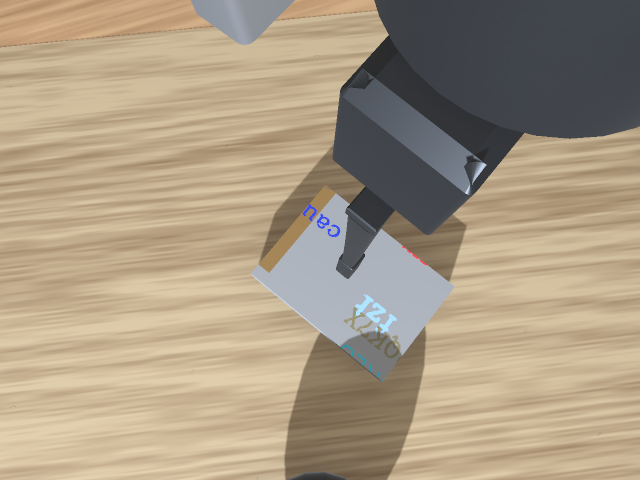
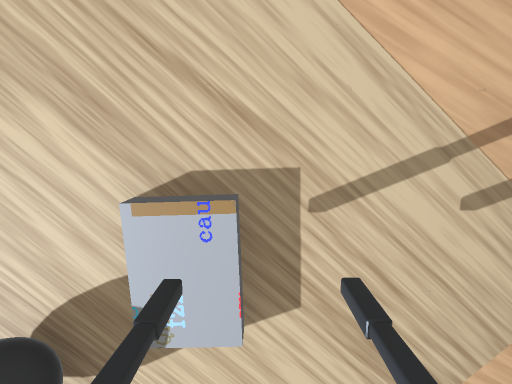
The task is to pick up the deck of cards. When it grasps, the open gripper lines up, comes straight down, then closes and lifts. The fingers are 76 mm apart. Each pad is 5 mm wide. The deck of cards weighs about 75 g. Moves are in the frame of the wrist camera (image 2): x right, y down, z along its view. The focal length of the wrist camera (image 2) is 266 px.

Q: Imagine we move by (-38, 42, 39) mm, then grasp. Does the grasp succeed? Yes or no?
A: Yes

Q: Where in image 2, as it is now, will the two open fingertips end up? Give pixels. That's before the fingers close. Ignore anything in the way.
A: (138, 331) and (259, 331)

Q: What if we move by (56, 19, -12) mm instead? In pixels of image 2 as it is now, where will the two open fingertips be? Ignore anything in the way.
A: (303, 340) and (479, 339)

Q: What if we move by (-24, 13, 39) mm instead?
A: (162, 284) and (283, 283)
